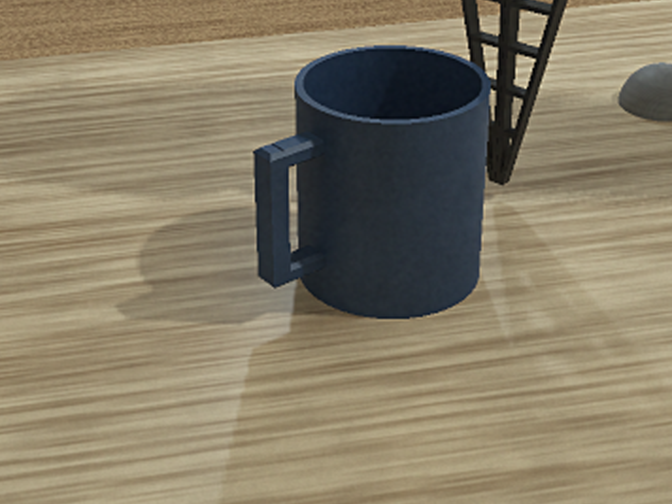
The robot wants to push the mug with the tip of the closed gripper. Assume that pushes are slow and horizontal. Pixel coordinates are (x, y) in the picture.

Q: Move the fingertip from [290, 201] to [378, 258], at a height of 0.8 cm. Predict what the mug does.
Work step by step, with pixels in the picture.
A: In the picture, it goes mostly right.
The center of mass is at [379, 196]. Projected to the push's height, it's at [378, 257].
The push's line passes through the center of mass.
Pushing right, through the center of mass, slides it with almost no turn.
Answer: It slides along with almost no turn.
